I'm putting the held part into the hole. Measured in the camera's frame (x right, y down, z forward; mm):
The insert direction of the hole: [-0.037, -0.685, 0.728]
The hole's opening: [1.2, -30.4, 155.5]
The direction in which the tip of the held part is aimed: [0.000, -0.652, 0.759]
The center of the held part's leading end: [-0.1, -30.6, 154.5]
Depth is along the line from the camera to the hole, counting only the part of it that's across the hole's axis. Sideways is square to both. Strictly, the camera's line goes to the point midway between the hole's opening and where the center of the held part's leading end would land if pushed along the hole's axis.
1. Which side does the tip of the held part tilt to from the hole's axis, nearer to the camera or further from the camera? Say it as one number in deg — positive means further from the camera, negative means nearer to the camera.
2.7
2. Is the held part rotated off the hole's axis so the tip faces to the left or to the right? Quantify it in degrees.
2.0° right
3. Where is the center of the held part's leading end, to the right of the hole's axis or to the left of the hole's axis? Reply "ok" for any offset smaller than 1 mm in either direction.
Left
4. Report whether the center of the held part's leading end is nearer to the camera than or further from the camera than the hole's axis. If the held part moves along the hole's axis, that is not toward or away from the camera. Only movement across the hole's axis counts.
Nearer
